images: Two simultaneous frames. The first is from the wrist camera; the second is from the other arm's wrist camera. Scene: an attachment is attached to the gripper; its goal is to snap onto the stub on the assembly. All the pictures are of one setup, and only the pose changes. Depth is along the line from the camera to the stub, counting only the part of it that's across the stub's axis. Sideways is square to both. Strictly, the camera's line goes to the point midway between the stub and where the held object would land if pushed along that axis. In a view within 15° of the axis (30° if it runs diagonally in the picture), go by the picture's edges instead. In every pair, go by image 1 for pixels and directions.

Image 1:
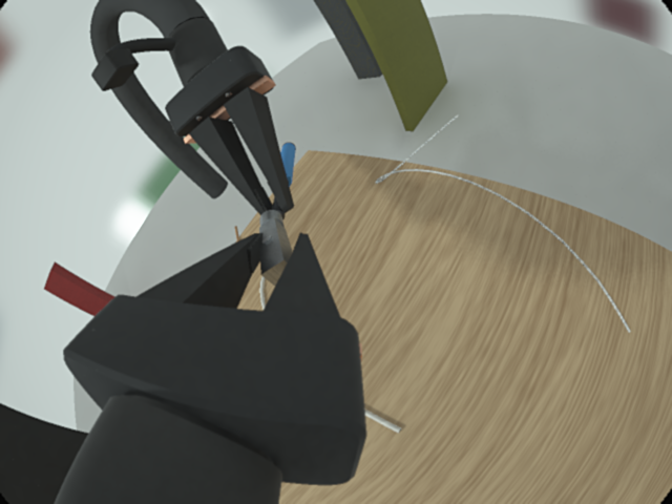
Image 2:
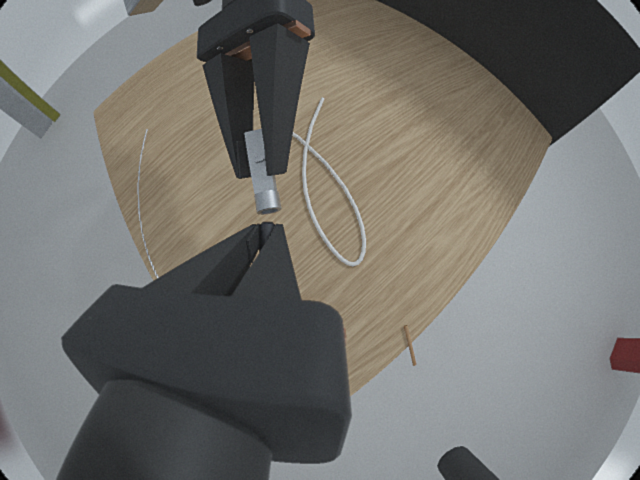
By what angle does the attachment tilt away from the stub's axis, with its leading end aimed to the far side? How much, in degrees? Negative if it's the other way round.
6

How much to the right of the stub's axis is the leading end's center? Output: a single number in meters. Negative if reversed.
-0.005

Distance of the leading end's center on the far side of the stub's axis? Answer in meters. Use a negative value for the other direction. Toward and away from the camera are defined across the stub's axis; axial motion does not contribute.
-0.002

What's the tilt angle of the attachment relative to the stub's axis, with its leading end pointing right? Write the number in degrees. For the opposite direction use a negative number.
-10
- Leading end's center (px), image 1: (271, 219)

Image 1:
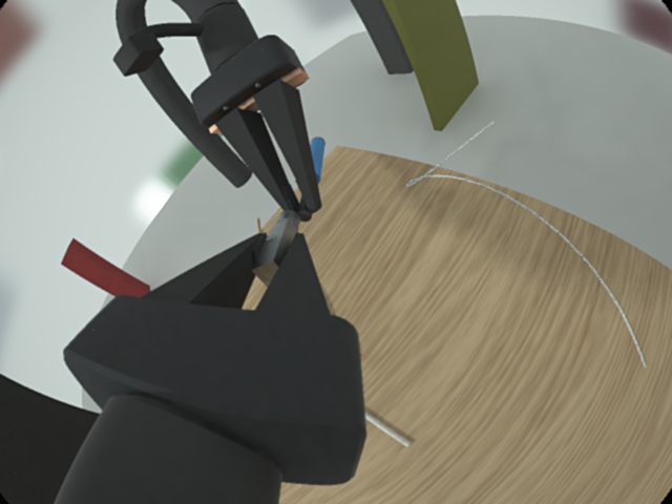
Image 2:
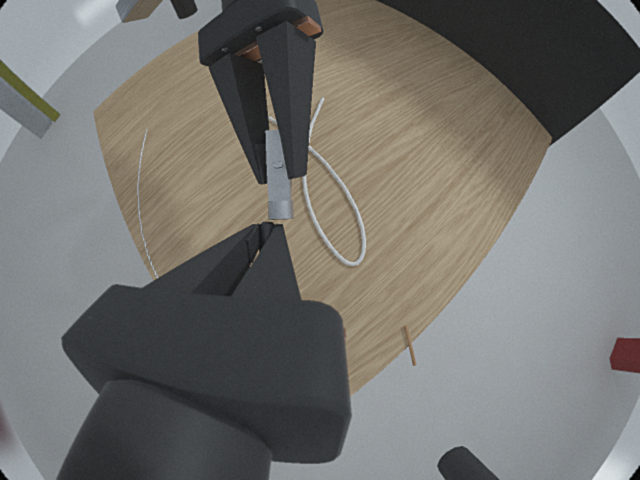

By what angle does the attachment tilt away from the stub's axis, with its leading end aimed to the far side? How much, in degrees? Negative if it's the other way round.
6

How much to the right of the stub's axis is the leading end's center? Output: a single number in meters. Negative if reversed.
-0.012

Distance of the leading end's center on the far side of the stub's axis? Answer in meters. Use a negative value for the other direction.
0.004

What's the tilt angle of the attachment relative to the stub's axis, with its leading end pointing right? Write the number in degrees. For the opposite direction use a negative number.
3
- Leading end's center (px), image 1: (289, 219)

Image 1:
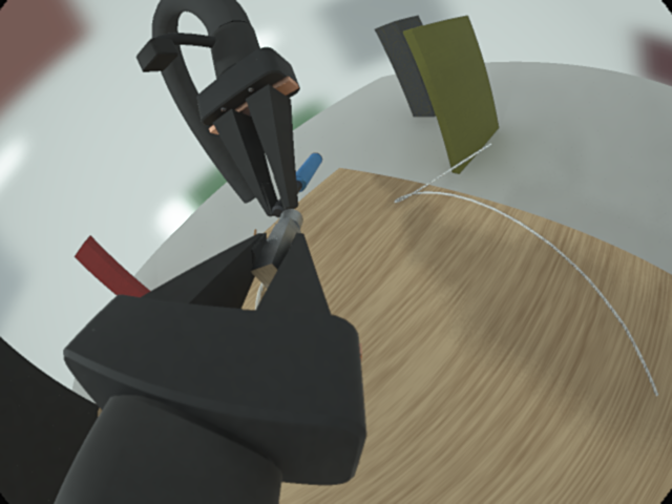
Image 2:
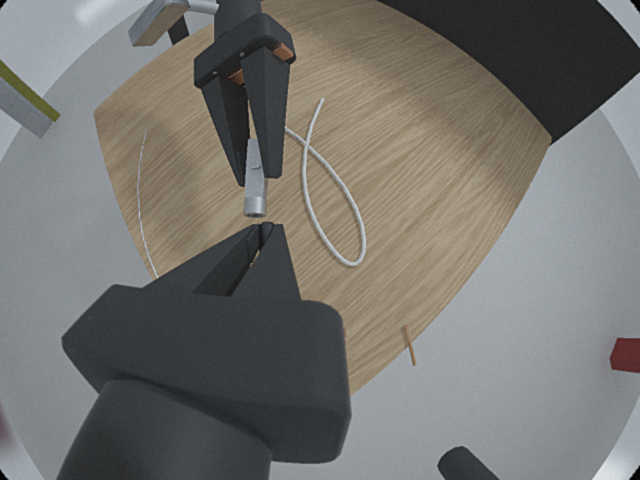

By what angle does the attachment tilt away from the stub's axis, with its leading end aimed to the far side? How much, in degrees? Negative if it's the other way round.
-3

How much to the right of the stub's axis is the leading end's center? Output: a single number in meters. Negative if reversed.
0.013

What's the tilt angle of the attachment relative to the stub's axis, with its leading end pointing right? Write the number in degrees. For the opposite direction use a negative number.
-5
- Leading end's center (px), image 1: (292, 218)

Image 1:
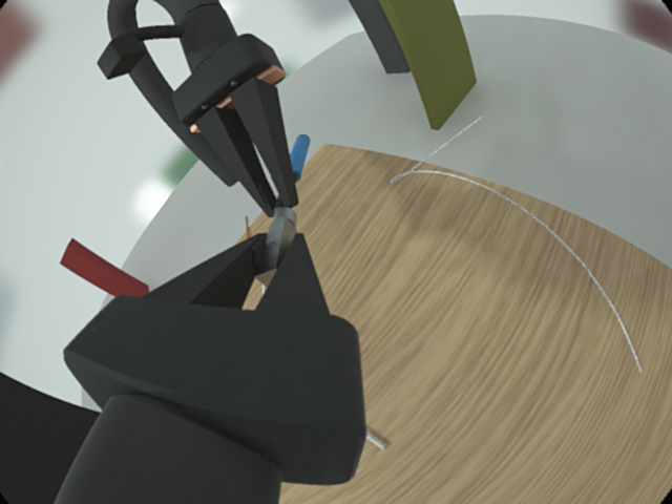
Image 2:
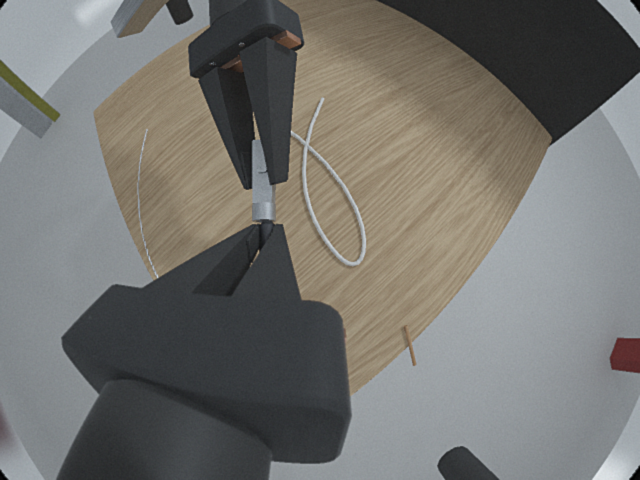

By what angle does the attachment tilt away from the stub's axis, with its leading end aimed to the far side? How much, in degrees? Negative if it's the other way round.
1

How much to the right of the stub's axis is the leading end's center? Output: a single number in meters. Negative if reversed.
0.005

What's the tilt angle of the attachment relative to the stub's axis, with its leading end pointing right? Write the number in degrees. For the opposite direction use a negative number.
-2
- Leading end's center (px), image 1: (285, 216)
